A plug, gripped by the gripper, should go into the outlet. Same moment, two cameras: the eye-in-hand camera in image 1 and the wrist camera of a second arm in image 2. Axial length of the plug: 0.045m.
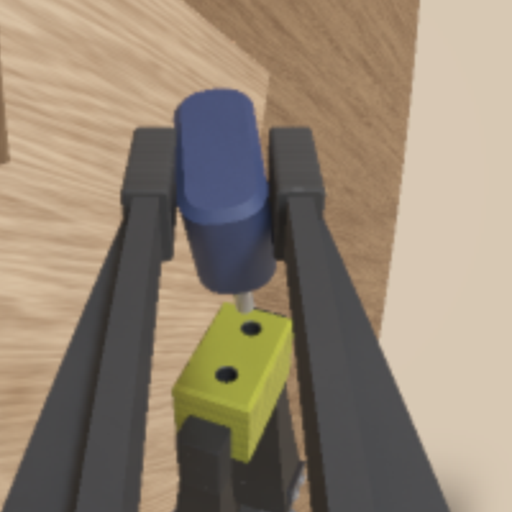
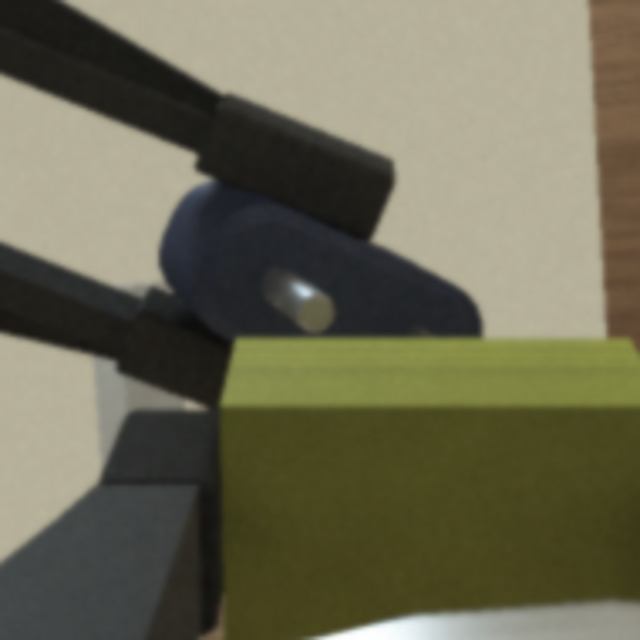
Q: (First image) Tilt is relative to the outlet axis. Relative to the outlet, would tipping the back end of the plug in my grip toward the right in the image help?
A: Yes
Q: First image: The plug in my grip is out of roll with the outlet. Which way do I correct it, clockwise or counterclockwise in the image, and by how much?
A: Clockwise, by 25.8°.
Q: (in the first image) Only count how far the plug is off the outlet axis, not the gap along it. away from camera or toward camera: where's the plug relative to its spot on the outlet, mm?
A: toward camera, 3.8 mm
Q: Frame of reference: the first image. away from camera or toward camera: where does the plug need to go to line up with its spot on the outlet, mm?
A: away from camera, 3.8 mm
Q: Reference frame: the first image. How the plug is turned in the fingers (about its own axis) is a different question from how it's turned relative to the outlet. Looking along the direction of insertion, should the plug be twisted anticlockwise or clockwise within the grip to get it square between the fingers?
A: clockwise
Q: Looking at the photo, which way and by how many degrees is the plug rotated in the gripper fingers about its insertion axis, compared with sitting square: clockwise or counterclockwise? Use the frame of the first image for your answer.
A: counterclockwise, 4.4°
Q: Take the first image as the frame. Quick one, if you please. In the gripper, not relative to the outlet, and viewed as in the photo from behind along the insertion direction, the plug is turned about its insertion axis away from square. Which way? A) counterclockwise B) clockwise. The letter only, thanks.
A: A
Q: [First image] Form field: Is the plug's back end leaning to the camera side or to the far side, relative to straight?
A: The back end leans 14.5° to the camera side.
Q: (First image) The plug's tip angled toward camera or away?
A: away
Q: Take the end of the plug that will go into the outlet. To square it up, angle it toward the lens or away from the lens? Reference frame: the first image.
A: Toward the lens
